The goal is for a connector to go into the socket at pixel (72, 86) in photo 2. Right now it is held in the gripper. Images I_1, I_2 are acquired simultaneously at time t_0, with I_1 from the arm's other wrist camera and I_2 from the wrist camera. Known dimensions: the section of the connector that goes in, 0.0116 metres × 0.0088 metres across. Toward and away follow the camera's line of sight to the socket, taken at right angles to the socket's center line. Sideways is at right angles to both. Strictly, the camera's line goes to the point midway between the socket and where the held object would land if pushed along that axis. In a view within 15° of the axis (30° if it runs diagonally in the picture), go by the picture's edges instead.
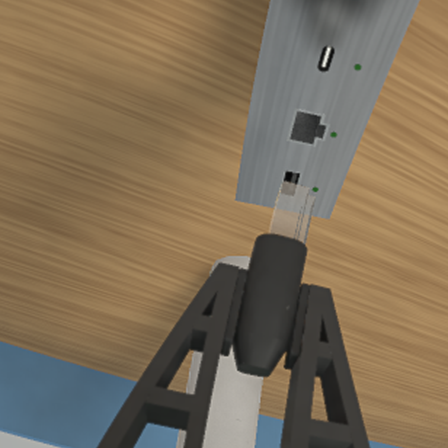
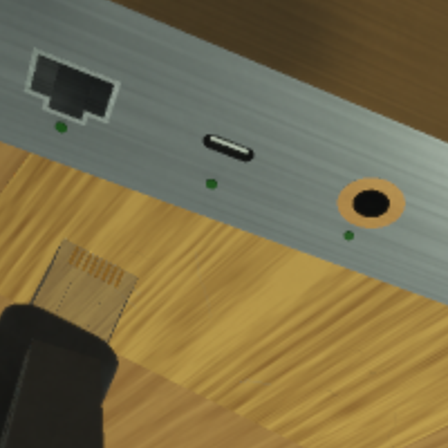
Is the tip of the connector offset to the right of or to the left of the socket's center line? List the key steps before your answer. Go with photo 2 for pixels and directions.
Tip at x=95, y=270, socket at x=72, y=86
Gap along the axis ≈ 34.3 mm
Pushed straight in, it lands at x=134, y=108
Its miss has a component of 65.8 px to the right
Scale that way ≈ 6.48 px/mm
Offset = 65.8 / 6.48 = 10.2 mm
=> right
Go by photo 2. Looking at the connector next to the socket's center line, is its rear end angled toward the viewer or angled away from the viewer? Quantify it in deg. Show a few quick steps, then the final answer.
If it were straight, the connector would be seen about 51° from end-on
It's seen about 48° from end-on
Its rear end leans 51 - 48 = 3° toward the viewer, so its tip points away from the viewer
=> toward, 3°
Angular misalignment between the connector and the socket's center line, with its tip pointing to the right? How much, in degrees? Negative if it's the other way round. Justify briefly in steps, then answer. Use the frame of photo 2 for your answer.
Tip at x=95, y=270
10 mm back along its center line: x=71, y=319
If it were straight, that would be at x=82, y=325
The difference has a component of 12.0 px to the left
At about 7.35 px/mm, that's 12.0 / 7.35 = 1.6 mm
Its rear end leans asin(1.6 / 10) = 9° that way, so its tip points to the right
=> 9
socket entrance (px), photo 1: x=305, y=127
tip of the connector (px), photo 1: x=292, y=194
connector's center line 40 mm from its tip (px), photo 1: x=257, y=352
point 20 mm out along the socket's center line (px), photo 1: x=295, y=178
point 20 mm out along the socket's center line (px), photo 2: x=46, y=177
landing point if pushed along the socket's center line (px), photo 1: x=310, y=103
